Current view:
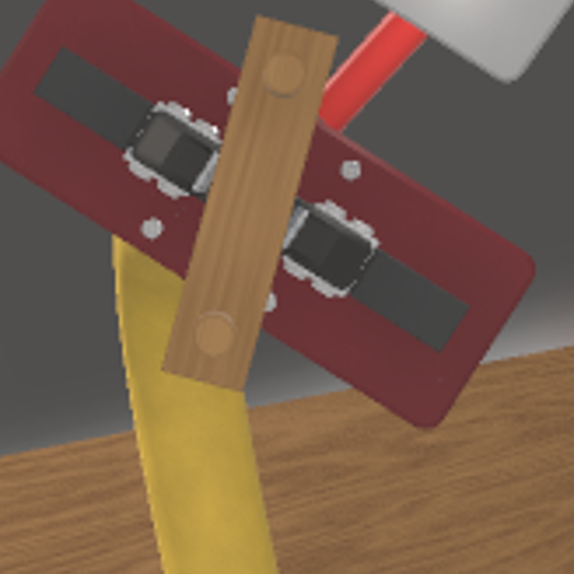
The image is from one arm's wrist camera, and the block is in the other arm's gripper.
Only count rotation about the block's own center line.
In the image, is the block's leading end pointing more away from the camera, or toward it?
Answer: toward
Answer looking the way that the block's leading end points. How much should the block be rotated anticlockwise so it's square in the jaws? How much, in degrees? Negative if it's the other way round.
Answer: 17
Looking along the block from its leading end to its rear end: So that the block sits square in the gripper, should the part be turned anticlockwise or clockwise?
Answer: clockwise
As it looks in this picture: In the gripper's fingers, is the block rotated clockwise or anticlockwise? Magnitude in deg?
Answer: 17° anticlockwise
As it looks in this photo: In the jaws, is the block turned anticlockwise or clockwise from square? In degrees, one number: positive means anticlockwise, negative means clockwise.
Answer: 17
